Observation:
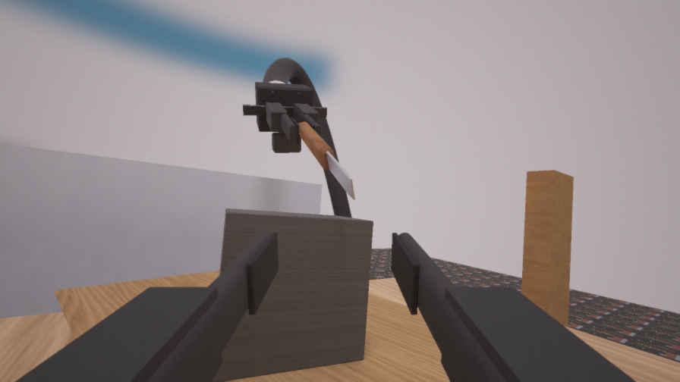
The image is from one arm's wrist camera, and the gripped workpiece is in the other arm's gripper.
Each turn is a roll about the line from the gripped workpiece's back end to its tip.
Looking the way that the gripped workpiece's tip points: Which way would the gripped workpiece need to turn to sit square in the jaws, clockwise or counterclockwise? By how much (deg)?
counterclockwise, 15°
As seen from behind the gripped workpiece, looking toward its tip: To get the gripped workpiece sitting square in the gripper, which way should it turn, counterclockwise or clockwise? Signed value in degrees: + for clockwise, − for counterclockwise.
-15
